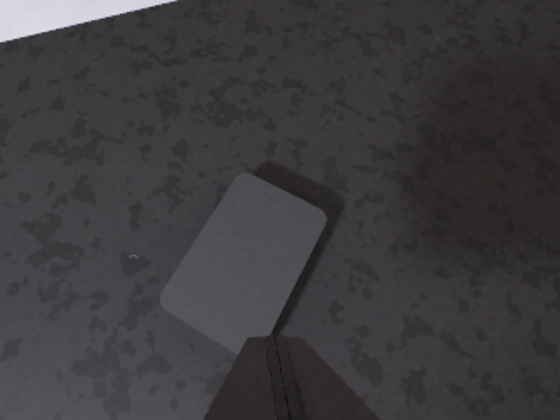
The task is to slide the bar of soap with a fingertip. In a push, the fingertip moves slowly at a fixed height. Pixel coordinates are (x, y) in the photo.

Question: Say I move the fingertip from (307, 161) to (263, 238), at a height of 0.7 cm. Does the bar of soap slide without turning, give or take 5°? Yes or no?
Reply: Yes
